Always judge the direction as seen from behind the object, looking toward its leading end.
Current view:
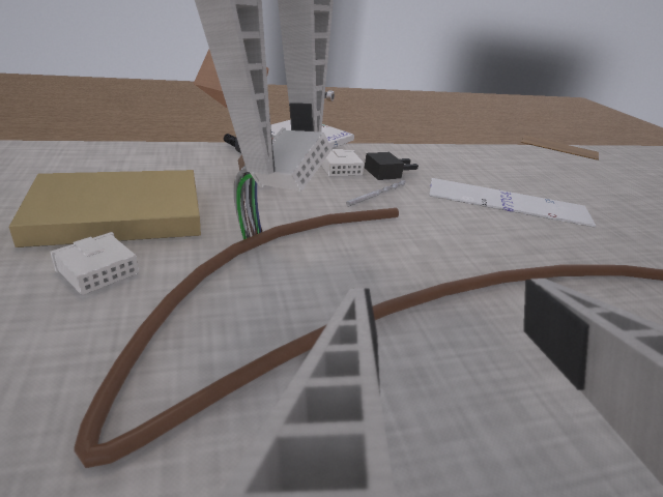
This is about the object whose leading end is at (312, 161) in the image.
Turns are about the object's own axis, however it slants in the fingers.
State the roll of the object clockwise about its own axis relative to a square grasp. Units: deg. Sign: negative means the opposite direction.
32

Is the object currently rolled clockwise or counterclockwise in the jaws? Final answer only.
clockwise
